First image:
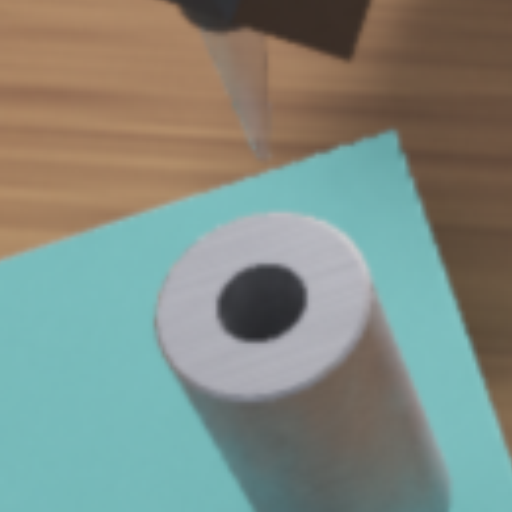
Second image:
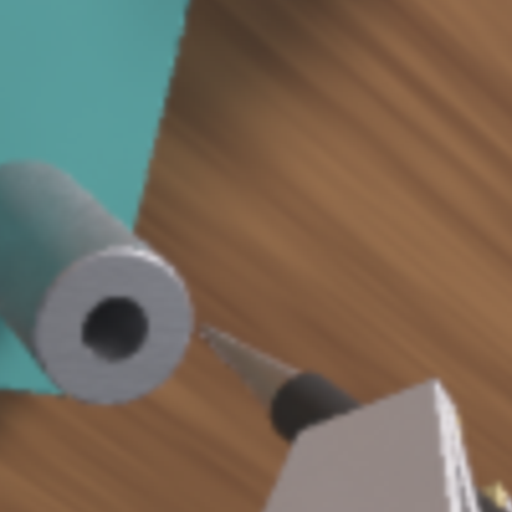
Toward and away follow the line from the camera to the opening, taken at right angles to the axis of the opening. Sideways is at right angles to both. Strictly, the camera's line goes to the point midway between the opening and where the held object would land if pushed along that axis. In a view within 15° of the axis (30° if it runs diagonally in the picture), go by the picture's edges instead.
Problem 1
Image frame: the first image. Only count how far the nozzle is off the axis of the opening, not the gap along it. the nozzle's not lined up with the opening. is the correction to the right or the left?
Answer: to the left
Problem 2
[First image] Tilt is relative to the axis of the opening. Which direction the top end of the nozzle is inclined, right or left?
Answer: It is inclined to the right.
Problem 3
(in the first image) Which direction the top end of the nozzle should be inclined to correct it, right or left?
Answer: It should be inclined to the left.
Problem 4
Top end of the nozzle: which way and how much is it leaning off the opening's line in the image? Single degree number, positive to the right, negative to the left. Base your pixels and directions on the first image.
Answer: 6°
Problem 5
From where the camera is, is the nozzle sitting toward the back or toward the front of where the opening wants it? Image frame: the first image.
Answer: back
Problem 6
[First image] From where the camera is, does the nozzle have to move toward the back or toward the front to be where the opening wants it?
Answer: front
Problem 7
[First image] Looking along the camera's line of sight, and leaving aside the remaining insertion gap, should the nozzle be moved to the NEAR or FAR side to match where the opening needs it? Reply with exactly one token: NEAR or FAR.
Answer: NEAR
